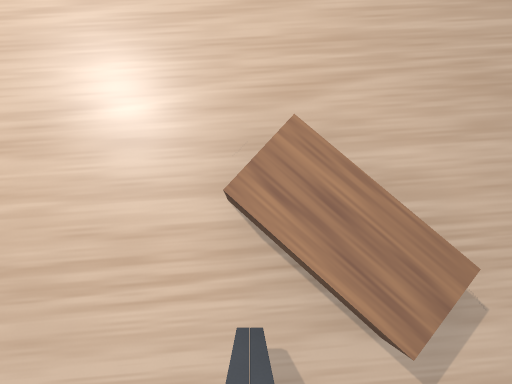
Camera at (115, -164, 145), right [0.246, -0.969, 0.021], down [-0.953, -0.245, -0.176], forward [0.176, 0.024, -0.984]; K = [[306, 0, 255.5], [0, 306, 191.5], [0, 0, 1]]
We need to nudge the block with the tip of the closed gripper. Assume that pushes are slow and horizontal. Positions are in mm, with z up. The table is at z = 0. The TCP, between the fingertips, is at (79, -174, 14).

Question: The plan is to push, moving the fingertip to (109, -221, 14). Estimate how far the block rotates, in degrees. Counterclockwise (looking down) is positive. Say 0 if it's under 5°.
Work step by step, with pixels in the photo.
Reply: The push goes from (249, 340) to (378, 295).
In the photo, it goes mostly right.
The center of mass is at (339, 230).
The push's line passes below the center of mass.
Pushing right, below the center of mass, turns it counterclockwise.
Answer: 20

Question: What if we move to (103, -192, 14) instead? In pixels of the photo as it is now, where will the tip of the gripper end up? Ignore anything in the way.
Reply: (307, 291)

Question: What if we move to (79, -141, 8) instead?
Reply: (174, 315)
